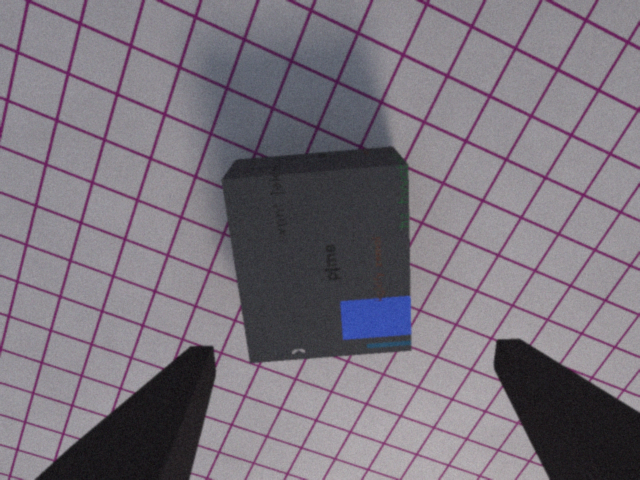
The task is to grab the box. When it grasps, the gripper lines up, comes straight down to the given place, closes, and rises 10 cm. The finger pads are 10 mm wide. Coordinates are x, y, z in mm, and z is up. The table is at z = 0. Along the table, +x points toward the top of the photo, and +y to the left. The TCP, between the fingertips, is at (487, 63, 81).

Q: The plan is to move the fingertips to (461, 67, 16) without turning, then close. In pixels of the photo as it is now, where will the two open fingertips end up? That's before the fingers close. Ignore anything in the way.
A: (240, 319) and (423, 315)

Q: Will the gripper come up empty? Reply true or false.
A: false
